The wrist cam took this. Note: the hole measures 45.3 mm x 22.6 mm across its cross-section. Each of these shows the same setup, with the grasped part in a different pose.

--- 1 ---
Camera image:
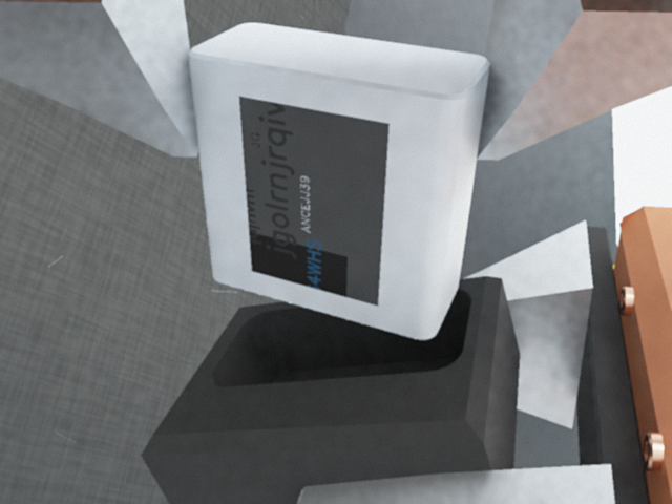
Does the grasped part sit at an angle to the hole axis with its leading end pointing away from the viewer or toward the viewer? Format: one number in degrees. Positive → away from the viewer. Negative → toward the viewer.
12
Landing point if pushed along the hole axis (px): [347, 314]
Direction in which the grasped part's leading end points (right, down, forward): [-0.02, 0.83, 0.55]

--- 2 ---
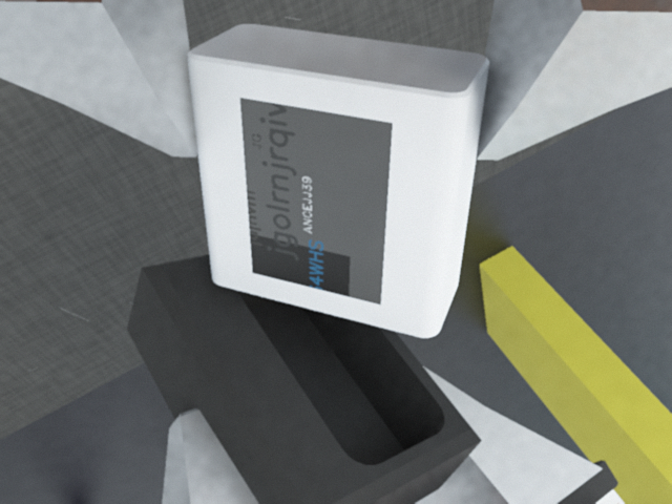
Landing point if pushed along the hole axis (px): [318, 314]
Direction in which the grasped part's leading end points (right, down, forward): [-0.02, 0.83, 0.55]

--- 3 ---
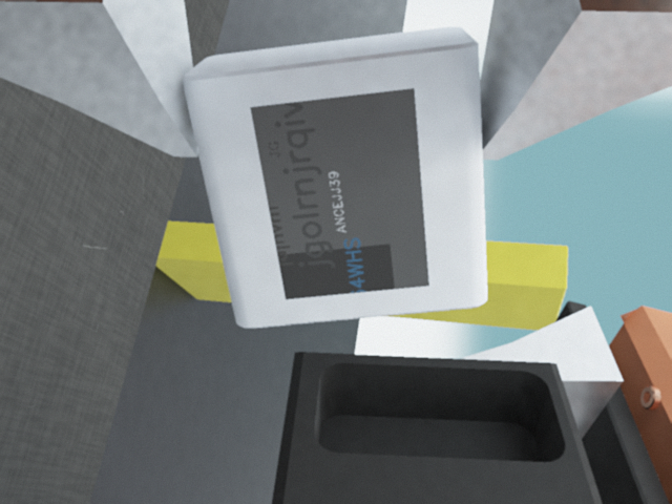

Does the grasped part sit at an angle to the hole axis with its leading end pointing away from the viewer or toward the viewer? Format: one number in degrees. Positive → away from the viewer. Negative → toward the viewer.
-7
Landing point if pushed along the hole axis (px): [356, 393]
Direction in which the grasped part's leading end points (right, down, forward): [0.12, 0.90, 0.42]

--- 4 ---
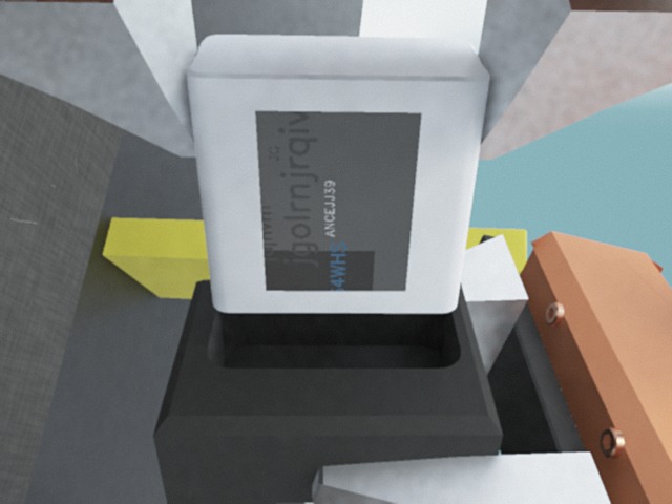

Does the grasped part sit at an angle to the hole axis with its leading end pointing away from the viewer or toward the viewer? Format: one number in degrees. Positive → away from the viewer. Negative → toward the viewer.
0
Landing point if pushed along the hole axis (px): [334, 325]
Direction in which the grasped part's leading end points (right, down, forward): [-0.02, 0.83, 0.55]

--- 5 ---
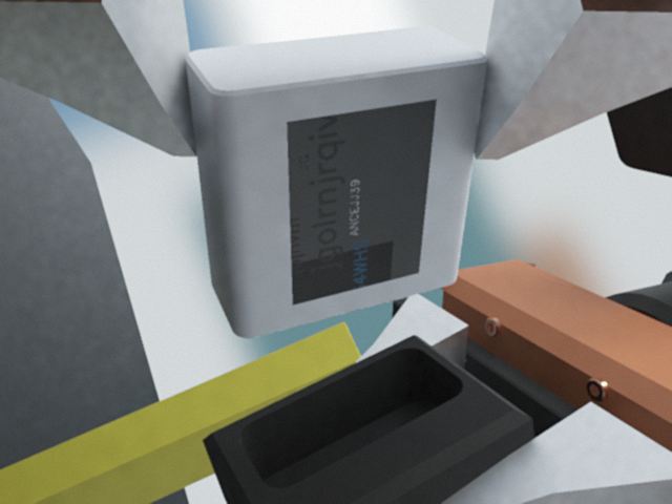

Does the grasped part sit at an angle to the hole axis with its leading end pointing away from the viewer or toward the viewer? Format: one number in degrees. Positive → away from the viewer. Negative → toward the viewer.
11
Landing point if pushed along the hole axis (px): [369, 425]
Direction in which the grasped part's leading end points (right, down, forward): [-0.02, 0.83, 0.55]

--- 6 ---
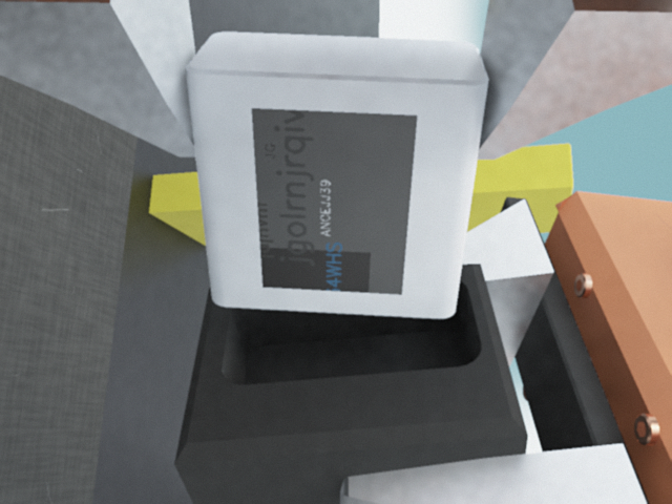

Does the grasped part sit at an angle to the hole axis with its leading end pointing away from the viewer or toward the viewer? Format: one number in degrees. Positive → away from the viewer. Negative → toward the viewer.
-5
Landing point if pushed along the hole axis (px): [340, 313]
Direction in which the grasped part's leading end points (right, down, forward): [-0.02, 0.83, 0.55]

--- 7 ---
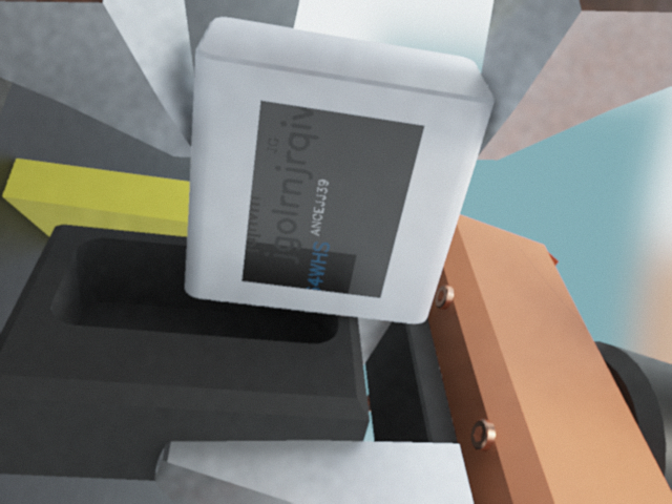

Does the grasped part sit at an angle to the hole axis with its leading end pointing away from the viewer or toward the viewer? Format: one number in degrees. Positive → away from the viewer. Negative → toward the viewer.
-2
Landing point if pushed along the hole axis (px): [308, 281]
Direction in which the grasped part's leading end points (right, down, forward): [-0.17, 0.82, 0.55]

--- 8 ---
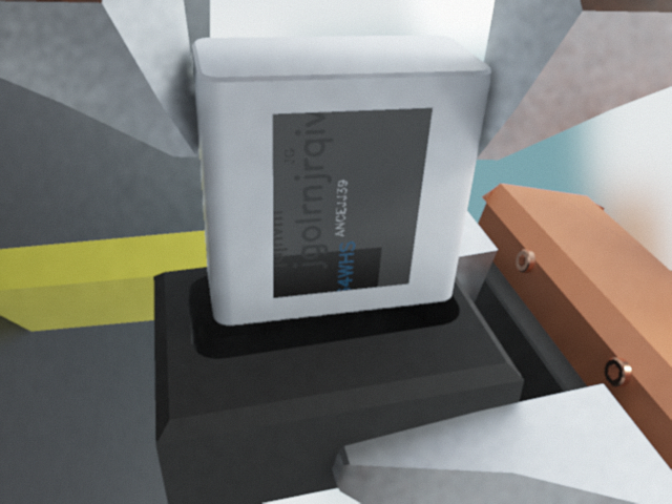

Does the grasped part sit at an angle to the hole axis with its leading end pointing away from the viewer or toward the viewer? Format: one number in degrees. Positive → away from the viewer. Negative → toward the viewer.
0
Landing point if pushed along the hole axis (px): [328, 286]
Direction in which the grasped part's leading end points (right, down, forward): [-0.06, 0.84, 0.54]
